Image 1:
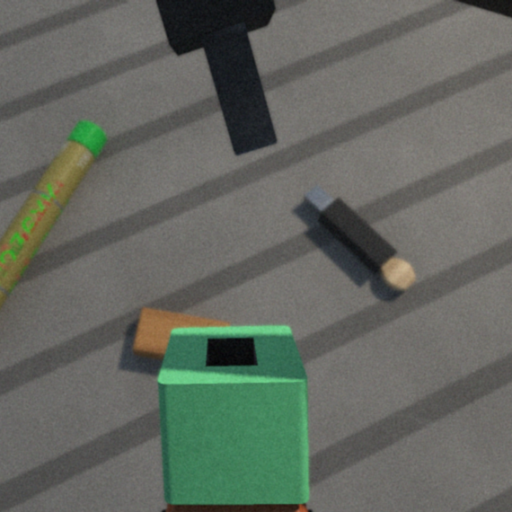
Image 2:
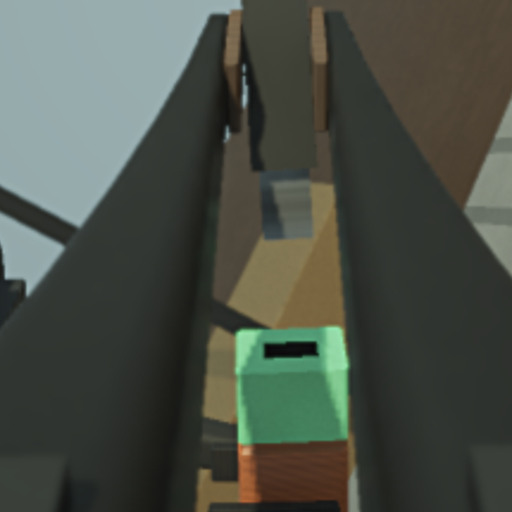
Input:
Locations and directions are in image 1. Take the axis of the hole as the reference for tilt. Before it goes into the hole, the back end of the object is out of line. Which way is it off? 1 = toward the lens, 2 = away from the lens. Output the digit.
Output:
1

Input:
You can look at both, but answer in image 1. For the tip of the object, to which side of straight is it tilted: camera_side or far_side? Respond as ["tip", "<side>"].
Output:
["tip", "far_side"]

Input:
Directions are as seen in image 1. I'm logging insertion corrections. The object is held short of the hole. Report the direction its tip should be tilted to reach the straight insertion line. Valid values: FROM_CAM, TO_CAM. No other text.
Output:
TO_CAM

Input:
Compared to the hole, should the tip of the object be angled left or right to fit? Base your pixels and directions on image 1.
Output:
Left.

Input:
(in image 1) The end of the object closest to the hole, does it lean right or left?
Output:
It leans right.

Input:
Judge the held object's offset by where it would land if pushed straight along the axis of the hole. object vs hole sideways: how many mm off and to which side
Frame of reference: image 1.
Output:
3.0 mm, right

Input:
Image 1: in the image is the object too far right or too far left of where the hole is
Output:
too far right

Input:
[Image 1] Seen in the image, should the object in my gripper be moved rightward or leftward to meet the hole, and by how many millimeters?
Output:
Leftward, 3.0 mm
